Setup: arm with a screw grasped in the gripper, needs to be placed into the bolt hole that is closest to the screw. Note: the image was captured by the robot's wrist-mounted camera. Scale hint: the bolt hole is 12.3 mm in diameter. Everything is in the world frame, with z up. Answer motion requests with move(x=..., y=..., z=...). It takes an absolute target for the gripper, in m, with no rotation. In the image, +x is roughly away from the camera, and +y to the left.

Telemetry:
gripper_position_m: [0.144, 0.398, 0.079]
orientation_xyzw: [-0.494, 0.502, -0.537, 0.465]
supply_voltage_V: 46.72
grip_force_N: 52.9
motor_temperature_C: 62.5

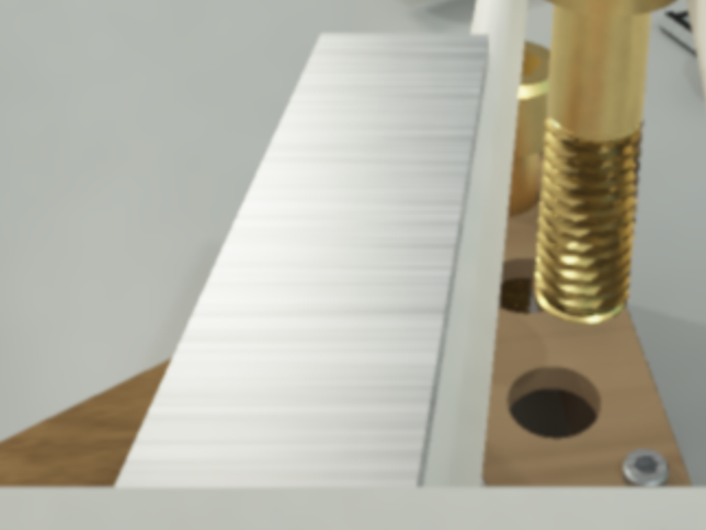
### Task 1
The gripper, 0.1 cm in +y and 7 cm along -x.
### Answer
move(x=0.074, y=0.399, z=0.079)

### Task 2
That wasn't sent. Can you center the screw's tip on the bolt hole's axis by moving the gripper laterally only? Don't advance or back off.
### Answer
move(x=0.148, y=0.400, z=0.079)

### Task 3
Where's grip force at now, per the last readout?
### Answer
52.9 N
